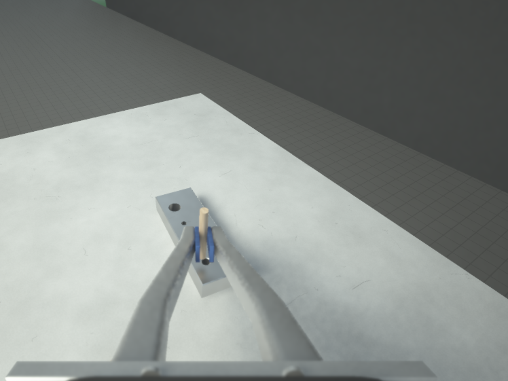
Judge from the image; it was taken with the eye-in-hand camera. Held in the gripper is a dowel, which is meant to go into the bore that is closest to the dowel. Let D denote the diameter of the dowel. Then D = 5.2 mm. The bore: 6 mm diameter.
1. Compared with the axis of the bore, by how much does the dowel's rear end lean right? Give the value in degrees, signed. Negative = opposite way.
0

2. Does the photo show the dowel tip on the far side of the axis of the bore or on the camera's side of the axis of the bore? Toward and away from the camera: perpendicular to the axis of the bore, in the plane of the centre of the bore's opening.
Camera's side

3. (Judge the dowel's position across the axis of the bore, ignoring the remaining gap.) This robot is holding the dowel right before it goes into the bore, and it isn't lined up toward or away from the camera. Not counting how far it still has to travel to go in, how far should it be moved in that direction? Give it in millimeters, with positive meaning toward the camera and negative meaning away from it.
-2.4 mm
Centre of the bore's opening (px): (205, 261)
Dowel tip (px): (202, 256)
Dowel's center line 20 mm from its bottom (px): (203, 236)
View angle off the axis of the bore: 37 deg
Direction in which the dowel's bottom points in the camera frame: [-0.01, 0.72, 0.69]
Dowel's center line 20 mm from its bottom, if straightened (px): (203, 236)
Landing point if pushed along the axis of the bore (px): (201, 264)
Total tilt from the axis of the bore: 0 deg
